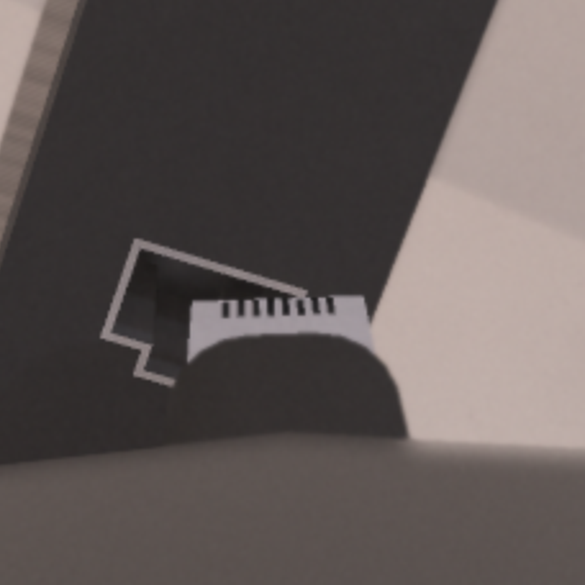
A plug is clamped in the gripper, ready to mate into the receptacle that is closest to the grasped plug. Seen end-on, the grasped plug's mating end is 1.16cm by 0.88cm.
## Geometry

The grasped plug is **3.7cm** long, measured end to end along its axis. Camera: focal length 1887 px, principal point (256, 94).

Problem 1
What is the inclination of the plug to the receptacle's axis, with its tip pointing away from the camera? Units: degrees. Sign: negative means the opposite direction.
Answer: 7
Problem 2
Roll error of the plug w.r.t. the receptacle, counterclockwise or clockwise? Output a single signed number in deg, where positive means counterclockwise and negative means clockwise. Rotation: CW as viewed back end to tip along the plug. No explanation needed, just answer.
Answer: 21
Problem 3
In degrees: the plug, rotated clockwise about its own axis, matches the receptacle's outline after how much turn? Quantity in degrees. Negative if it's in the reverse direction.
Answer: 21
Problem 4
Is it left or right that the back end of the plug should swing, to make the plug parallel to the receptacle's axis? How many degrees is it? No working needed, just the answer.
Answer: 0°
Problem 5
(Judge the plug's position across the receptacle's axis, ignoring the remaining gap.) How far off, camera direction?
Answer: 3.9 mm too close to the camera.
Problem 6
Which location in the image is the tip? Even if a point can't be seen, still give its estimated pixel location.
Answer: (279, 344)
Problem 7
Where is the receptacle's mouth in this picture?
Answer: (203, 314)
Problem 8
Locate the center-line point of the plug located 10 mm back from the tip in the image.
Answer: (282, 396)
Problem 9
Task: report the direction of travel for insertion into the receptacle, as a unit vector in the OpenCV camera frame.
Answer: [-0.02, -0.32, 0.95]
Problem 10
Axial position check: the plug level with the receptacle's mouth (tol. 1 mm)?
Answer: No
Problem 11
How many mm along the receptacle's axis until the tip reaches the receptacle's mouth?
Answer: 13.3 mm
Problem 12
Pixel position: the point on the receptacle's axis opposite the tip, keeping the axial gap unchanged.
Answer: (201, 397)
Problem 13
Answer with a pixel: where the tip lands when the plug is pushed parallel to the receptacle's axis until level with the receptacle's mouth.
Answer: (273, 265)
